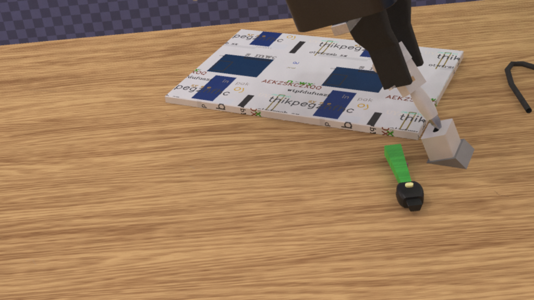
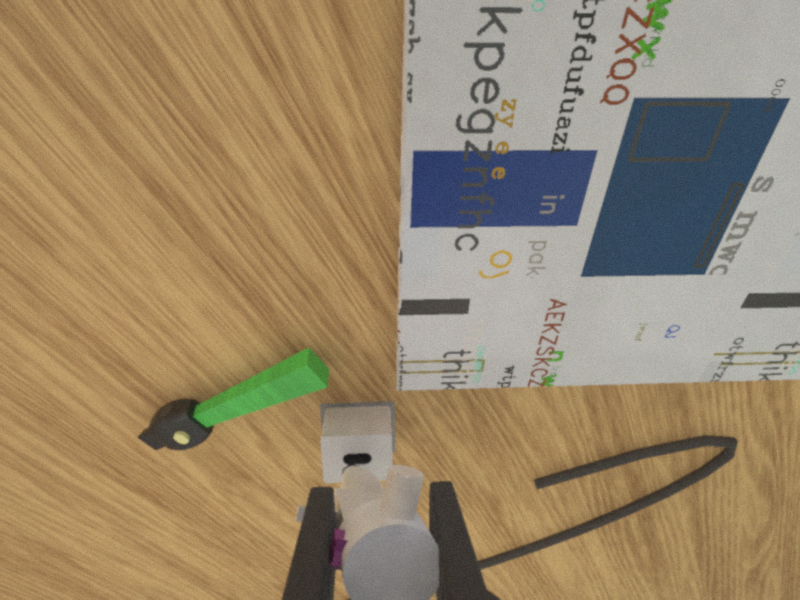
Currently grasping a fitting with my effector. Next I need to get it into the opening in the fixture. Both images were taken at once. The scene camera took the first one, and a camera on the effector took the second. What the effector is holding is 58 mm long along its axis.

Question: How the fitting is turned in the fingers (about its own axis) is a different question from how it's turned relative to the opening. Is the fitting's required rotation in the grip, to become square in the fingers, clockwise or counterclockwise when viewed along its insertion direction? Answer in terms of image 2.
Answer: Counterclockwise
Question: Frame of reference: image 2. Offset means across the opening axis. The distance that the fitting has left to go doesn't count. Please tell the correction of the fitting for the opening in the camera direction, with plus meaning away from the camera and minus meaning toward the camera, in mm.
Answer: -2.7 mm
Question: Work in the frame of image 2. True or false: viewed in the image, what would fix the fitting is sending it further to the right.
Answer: True
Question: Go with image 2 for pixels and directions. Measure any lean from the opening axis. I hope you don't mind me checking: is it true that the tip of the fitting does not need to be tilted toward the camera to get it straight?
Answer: No
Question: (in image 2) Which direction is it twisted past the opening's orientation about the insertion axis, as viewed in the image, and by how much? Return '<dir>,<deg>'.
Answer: clockwise,15.8
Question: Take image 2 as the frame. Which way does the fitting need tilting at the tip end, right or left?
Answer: Right
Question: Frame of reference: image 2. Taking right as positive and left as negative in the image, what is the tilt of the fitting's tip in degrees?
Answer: -8.7°
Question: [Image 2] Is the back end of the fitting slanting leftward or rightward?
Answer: It slants rightward.
